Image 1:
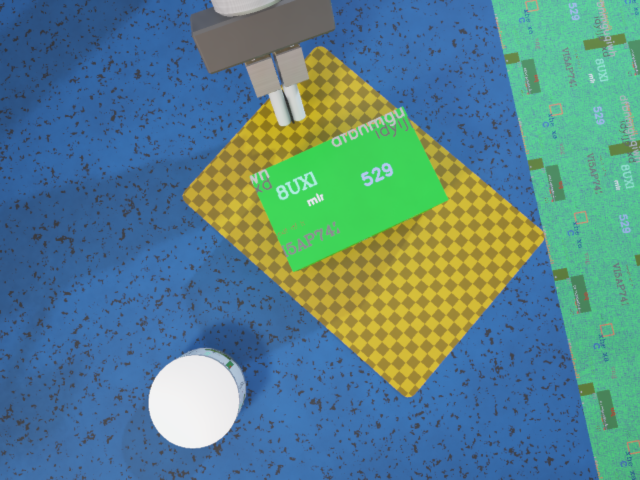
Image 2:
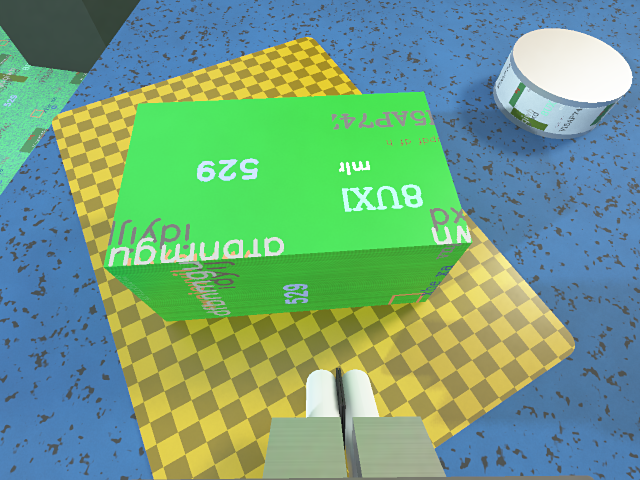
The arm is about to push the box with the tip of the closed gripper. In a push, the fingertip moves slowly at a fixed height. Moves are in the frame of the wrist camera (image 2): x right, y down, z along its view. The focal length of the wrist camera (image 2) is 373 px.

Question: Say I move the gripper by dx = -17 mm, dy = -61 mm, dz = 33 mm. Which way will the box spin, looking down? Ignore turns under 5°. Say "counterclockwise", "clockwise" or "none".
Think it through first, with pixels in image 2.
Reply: The push goes from (337, 390) to (302, 252).
In image 2, it goes mostly up.
The center of mass is at (291, 209). Projected to the push's height, it's at (292, 214).
The push's line passes through the center of mass.
Pushing up, through the center of mass, slides it with almost no turn.
Answer: none

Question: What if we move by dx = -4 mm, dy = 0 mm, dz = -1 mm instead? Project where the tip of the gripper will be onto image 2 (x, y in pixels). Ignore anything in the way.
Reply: (328, 391)

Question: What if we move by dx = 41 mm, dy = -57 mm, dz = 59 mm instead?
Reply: (400, 257)

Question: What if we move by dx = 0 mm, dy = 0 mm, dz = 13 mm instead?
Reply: (336, 378)

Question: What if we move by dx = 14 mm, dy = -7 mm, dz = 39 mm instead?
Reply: (360, 350)

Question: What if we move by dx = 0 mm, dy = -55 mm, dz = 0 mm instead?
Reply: (337, 268)

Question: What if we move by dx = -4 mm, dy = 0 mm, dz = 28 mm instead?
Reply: (327, 368)
